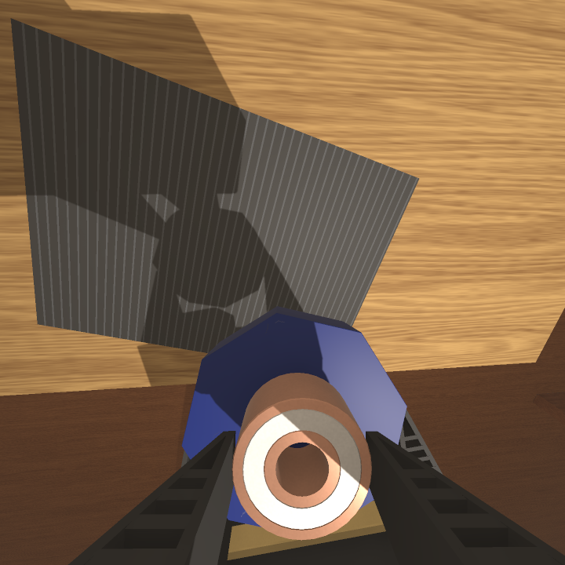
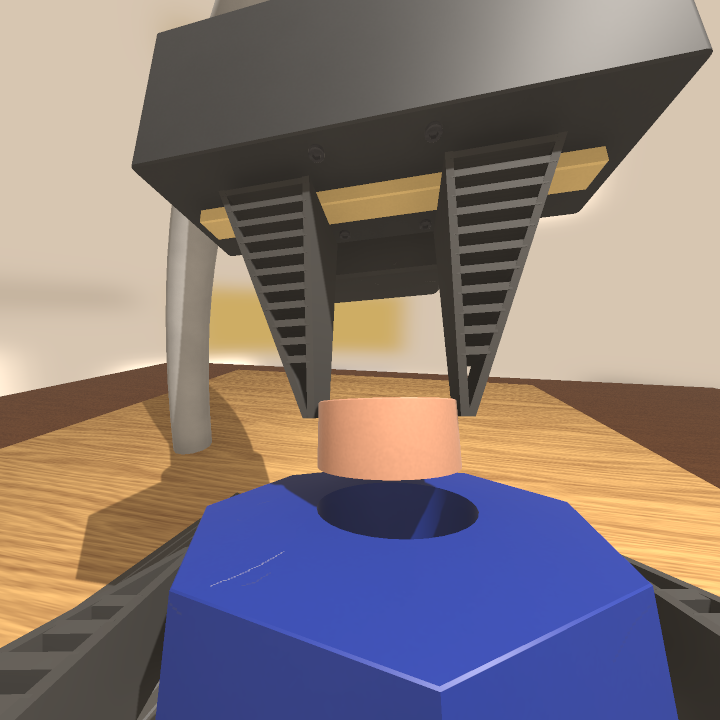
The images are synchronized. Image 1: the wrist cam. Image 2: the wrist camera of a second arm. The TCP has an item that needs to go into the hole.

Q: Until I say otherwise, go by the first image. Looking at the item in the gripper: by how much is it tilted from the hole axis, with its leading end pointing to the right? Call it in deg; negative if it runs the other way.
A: 0
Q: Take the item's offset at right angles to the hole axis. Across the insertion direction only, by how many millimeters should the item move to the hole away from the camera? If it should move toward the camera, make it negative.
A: +4.8 mm
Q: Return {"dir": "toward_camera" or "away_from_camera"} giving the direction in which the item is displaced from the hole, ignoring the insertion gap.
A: {"dir": "toward_camera"}
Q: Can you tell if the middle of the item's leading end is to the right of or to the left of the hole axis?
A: left
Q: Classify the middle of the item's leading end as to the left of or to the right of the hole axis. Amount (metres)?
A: left, 0.0012 m
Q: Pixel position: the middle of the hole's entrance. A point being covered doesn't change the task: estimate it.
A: (299,423)
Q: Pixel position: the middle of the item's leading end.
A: (297,427)
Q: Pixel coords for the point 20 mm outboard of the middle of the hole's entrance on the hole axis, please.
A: (306,466)
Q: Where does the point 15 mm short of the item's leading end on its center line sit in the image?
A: (301,461)
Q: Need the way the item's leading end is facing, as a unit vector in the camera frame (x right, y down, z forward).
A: [-0.01, 0.02, 1.00]
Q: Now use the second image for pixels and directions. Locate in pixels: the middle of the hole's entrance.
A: (394,502)
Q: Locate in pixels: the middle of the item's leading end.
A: (387,463)
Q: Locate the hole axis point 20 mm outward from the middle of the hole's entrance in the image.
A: (392,424)
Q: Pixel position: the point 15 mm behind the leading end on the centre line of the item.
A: (386,410)
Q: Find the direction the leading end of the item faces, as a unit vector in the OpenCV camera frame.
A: [0.01, 0.98, -0.20]
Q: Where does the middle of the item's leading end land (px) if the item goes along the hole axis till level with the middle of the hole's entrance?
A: (388,497)
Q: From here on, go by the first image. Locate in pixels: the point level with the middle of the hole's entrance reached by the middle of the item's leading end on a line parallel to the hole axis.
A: (295,412)
